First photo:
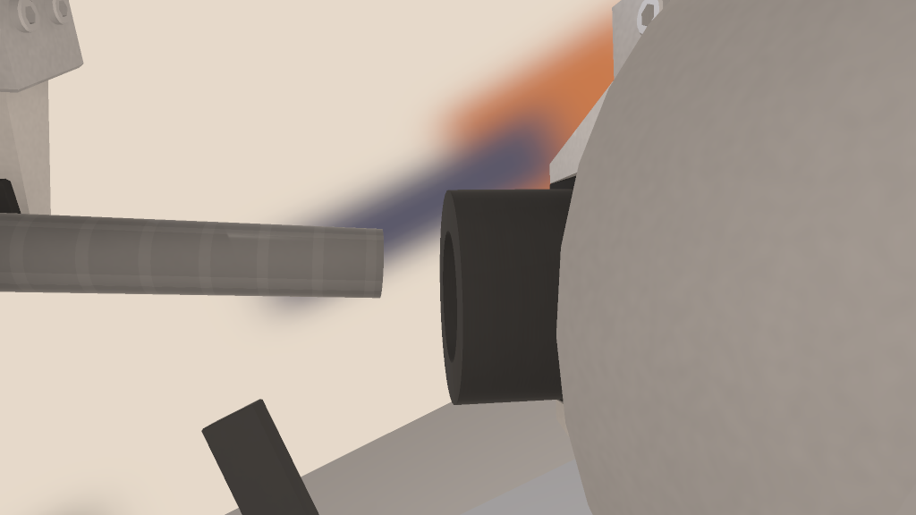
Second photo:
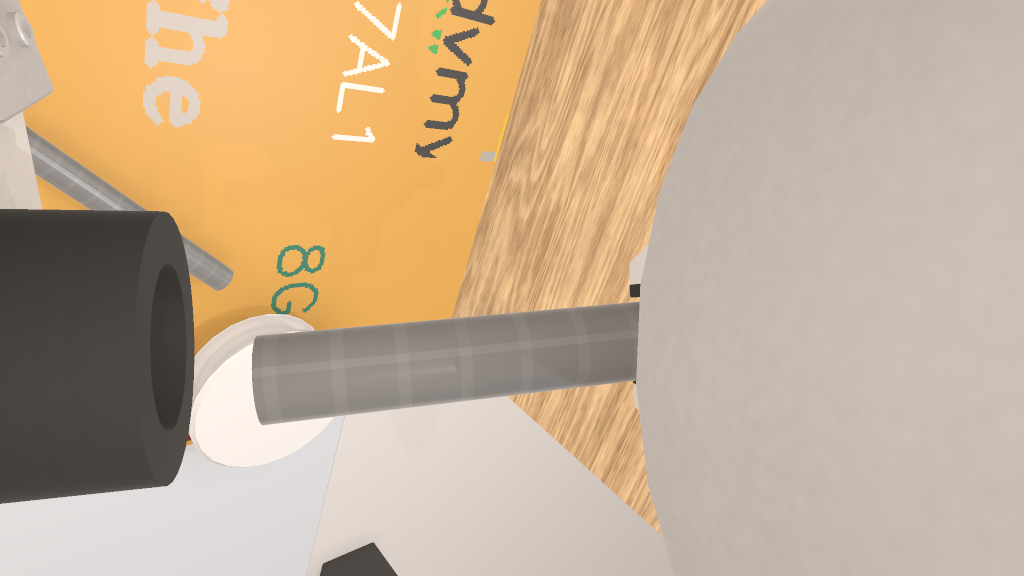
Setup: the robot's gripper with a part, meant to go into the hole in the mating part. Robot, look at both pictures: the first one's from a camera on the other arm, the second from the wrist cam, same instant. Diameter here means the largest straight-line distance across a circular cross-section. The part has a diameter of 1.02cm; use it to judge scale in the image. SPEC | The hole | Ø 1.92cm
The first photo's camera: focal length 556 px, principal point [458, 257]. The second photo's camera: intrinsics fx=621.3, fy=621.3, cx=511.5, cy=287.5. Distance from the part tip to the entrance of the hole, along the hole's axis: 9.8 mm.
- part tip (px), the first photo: [380, 263]
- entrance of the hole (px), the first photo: [449, 296]
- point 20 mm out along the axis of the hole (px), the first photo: [308, 300]
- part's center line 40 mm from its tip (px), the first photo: [75, 254]
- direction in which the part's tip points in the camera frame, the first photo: [0.98, 0.03, 0.21]
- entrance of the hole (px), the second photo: [170, 346]
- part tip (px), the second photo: [260, 380]
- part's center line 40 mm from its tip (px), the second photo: [591, 345]
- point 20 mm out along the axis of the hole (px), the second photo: [350, 338]
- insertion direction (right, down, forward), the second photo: [-0.95, 0.02, -0.31]
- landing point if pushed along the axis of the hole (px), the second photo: [164, 386]
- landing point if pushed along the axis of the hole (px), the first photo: [447, 261]

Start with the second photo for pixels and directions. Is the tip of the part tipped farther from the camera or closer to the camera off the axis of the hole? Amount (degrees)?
farther, 5.5 degrees

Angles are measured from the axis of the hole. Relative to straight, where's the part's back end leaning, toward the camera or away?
It's leaning toward the camera.

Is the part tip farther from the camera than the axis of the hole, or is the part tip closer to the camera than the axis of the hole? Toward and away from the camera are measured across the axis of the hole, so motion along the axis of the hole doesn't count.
closer

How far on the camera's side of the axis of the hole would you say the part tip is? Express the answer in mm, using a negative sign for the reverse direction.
3

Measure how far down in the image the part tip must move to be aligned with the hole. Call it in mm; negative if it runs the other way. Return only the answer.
-4

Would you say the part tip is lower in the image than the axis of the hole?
yes

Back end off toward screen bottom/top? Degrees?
Toward screen top, 2.7°

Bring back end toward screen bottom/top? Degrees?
Toward screen bottom, 2.7°
